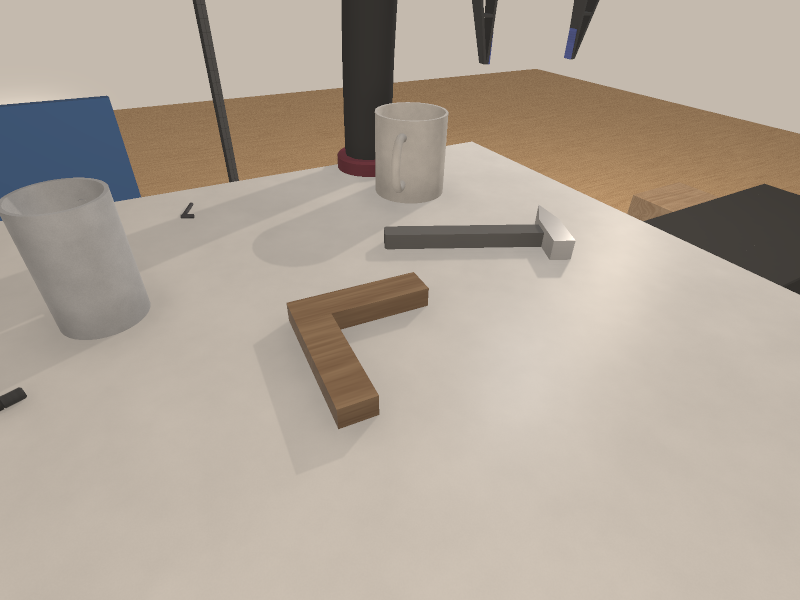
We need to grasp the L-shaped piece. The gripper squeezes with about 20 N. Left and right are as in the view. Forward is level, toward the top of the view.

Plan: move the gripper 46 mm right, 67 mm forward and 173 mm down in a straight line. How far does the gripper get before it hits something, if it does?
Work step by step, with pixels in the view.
Path of the gripper's tip: (528, 60) to (528, 235)
Height above the table: 190 mm to 17 mm
After 185 mm, a finger hits the hammer at (558, 227).
Answer: About 185 mm
